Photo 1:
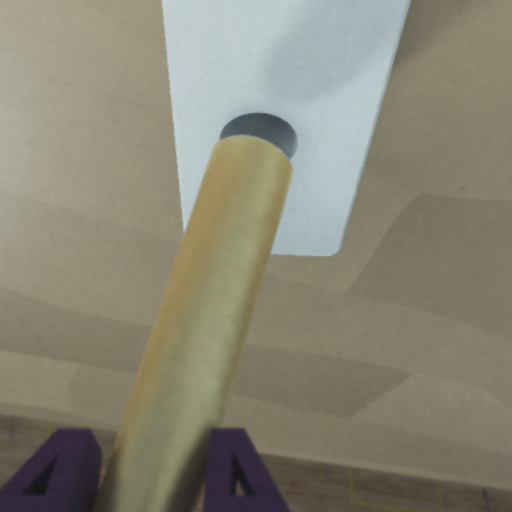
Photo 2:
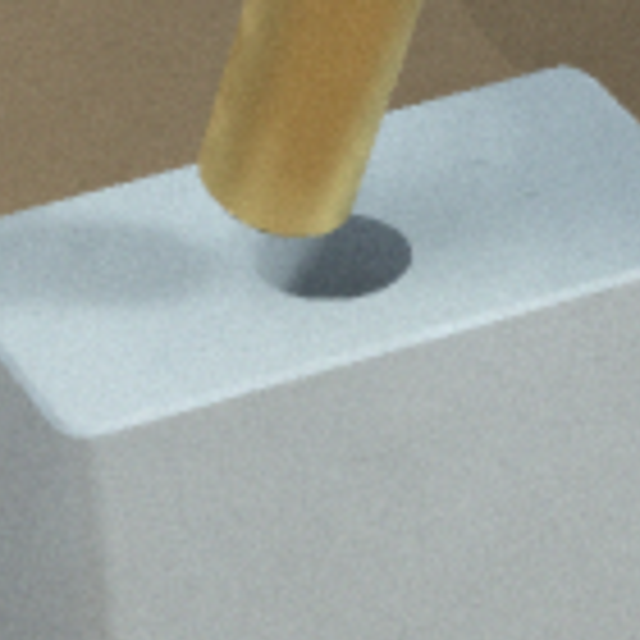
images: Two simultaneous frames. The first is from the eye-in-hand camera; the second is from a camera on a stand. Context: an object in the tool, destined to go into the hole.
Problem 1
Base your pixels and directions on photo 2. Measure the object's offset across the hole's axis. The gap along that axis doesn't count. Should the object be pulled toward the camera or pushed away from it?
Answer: pushed
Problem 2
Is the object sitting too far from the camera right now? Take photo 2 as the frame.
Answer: No
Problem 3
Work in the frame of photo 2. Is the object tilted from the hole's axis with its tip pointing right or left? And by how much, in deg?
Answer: 17 degrees left
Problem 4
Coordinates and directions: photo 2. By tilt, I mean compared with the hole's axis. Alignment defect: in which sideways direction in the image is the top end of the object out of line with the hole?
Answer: Right
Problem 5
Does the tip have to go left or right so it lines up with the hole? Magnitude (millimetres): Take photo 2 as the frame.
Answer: 4.4 mm right
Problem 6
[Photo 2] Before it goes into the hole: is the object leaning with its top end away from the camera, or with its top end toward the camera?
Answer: toward
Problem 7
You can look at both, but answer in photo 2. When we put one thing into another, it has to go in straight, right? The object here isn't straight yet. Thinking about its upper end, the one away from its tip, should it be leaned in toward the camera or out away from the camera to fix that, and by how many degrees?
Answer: Out away from the camera, 8 degrees.
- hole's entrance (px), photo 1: (258, 143)
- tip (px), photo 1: (255, 155)
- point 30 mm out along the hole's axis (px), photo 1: (255, 299)
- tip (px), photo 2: (272, 193)
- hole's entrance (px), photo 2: (332, 256)
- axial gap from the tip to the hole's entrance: 7.7 mm
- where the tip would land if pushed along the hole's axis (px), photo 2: (278, 276)
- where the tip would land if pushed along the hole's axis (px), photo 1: (255, 119)
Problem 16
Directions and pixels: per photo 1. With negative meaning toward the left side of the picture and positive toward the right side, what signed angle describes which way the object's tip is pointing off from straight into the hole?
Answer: +14°
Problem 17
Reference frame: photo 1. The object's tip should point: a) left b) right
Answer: a
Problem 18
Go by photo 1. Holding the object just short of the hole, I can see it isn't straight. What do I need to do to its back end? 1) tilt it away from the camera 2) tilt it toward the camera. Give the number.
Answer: 2
